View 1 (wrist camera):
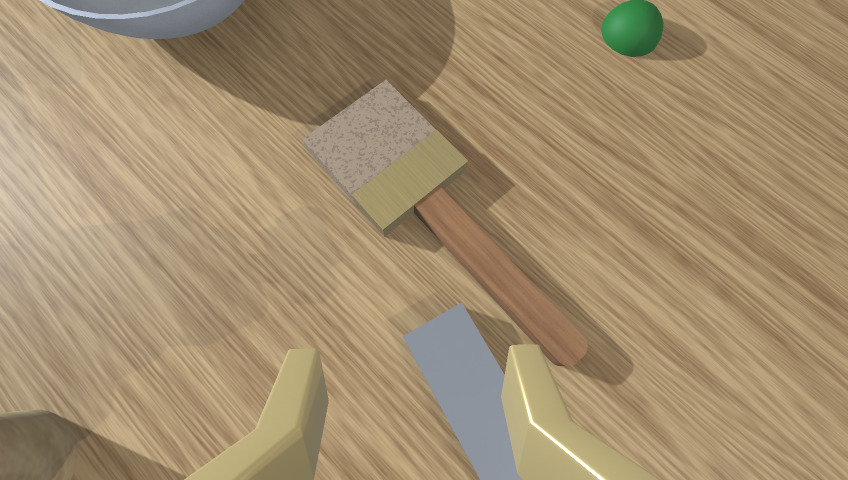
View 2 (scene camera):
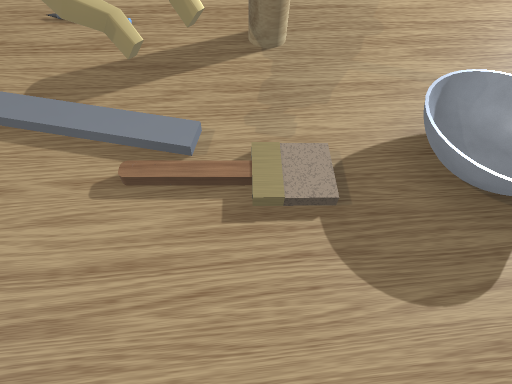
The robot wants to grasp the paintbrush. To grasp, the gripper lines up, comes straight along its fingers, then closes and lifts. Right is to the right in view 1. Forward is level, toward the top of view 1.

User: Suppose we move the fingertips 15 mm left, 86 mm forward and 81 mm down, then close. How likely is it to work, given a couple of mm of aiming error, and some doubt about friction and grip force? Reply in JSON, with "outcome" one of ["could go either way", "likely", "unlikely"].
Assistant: {"outcome": "unlikely"}

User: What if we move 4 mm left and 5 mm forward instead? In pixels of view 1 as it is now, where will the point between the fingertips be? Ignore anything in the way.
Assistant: (402, 356)

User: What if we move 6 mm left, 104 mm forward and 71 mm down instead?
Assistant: (404, 162)
